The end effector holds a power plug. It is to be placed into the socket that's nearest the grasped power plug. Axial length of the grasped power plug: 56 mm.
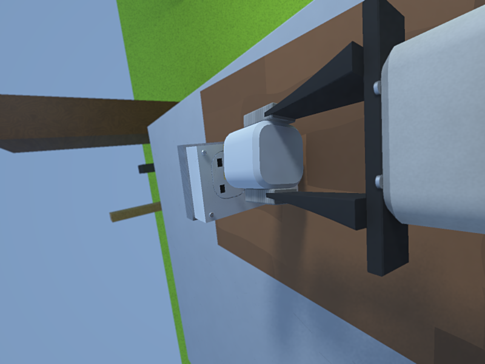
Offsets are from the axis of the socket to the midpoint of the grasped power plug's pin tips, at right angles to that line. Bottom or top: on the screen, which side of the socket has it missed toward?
top
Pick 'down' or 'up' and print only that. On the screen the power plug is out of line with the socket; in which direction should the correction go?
down
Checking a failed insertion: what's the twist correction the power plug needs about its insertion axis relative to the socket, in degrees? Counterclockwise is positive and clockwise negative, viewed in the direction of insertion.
9°
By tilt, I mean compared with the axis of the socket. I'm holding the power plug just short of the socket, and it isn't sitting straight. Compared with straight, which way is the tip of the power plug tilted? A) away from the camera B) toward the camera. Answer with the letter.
A
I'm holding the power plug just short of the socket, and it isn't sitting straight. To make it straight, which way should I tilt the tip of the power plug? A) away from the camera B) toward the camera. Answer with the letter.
B
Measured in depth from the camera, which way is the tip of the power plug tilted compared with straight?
Away from the camera
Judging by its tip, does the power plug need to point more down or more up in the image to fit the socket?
up
